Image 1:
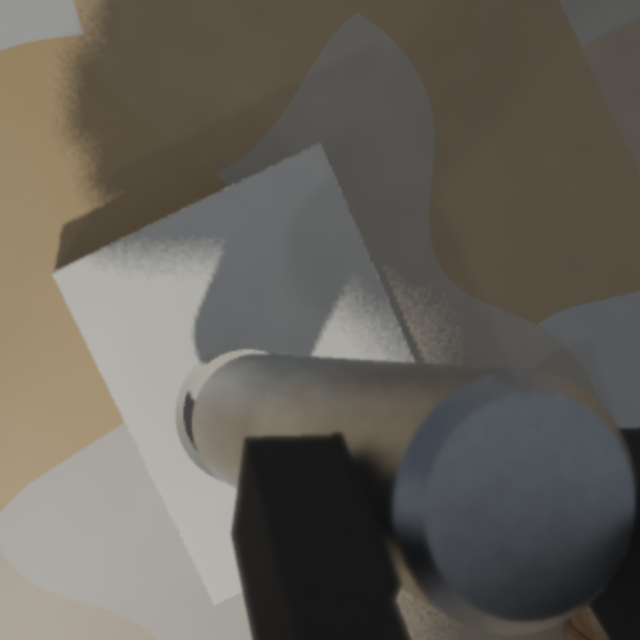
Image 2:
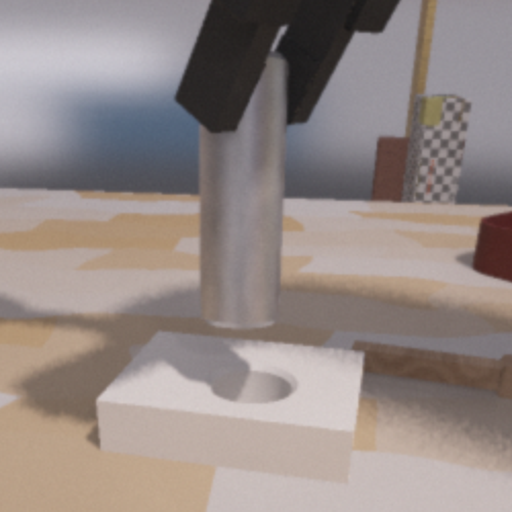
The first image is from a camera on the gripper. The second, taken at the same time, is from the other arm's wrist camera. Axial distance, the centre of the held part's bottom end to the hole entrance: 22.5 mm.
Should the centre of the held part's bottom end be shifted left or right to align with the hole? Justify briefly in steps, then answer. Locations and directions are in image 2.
Leading end at [239, 321], hole at [251, 382]
Gap along the axis ≈ 22.5 mm
Pushed straight in, it lands at [238, 383]
Its miss has a component of 13.2 px left
Scale that way ≈ 2.9 px/mm
Offset = 13.2 / 2.9 = 4.6 mm
Answer: right

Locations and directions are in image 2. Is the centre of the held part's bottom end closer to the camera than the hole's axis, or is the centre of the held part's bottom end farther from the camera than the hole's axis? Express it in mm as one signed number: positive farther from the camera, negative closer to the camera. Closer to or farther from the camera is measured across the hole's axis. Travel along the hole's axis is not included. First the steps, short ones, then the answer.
Image 2: leading end at [239, 321], hole at [251, 382]
Image 1: leading end at [255, 421], hole at [248, 414]
Let g be the gap along the axis, d the offset away from image 2's camera, and s the offset to the right in image 2
s ≈ -4.5 mm
In image 2 it looks 19.9 mm out along the axis: 0.9 g + 0.43 d = 19.9
In image 1 it looks 0.0 mm across the axis (down is positive): -0.99 d + 0.17 s = 0.0
Solving: g = 22.5 mm, d = -0.8 mm
Answer: -0.8

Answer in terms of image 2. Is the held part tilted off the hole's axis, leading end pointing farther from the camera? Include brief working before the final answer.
If it were straight, the held part would be seen about 69° from end-on
It's seen about 78° from end-on
Its tail end leans 78 - 69 = 9° farther from the camera, so its leading end points closer to the camera
Answer: no

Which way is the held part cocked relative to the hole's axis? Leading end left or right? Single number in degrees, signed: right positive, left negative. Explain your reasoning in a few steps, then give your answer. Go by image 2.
Leading end at [239, 321]
50 mm back along its center line: [242, 159]
If it were straight, that would be at [242, 160]
The difference has a component of 0.8 px left
At about 3.34 px/mm, that's 0.8 / 3.34 = 0.2 mm
Its tail end leans asin(0.2 / 50) = 0° that way
Answer: 0
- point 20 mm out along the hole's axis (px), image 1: [269, 434]
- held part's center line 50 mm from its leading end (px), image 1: [384, 461]
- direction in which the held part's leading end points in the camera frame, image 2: [-0.02, 0.95, 0.33]
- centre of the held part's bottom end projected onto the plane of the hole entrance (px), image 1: [233, 400]
